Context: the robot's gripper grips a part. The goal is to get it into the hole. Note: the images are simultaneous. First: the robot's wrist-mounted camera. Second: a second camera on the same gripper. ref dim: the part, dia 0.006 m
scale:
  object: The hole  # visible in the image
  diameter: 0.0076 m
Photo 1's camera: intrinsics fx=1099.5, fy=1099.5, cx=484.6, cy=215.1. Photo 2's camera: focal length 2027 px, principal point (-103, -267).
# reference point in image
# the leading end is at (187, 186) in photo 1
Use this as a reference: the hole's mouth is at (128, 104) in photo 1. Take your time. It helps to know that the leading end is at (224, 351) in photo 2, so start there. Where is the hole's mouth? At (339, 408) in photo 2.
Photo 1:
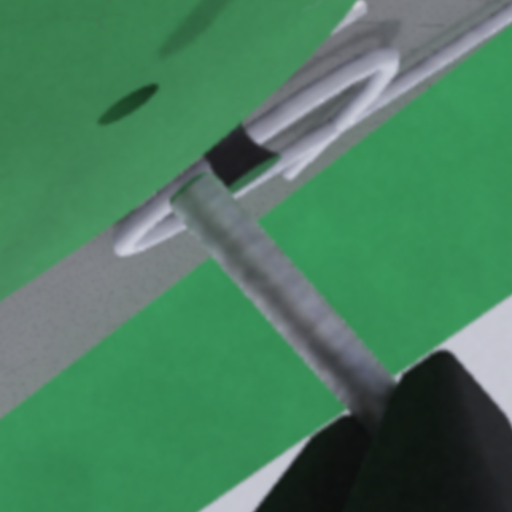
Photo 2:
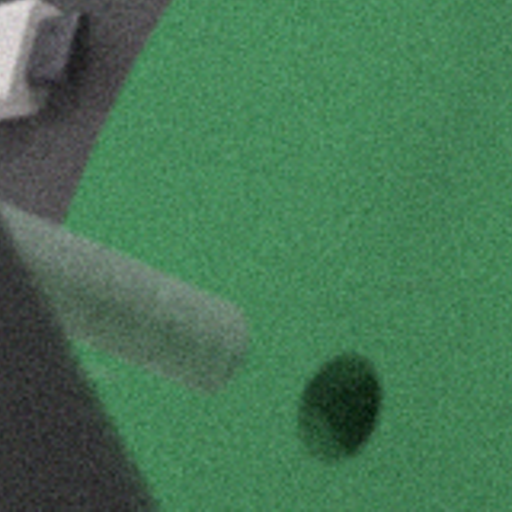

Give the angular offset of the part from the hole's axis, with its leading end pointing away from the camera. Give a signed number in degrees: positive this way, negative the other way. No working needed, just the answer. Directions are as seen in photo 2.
-4
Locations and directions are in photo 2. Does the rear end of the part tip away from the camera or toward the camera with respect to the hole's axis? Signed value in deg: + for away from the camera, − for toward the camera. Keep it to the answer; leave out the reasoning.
4
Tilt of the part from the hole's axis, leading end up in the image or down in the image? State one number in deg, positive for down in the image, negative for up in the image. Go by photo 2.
-3
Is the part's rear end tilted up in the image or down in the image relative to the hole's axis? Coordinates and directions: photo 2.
Down
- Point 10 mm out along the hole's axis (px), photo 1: (183, 180)
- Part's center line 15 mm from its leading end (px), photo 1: (280, 291)
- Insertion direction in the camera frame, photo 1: [-0.59, -0.81, -0.02]
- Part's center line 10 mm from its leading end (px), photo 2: (102, 298)
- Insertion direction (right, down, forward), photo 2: [0.78, 0.48, 0.40]
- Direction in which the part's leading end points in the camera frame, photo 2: [0.83, 0.44, 0.34]
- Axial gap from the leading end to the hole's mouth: 10.8 mm
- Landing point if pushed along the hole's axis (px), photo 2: (339, 410)
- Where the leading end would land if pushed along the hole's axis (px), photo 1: (127, 104)
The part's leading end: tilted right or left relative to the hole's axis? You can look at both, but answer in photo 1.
Left
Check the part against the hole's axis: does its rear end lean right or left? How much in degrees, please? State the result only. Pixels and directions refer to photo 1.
5° right
